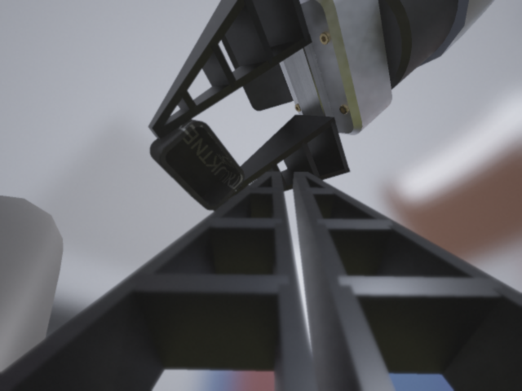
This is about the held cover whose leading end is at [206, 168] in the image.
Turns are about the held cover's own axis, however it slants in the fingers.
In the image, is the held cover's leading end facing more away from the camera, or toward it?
Toward

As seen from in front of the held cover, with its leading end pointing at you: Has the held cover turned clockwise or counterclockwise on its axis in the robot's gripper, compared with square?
Counterclockwise
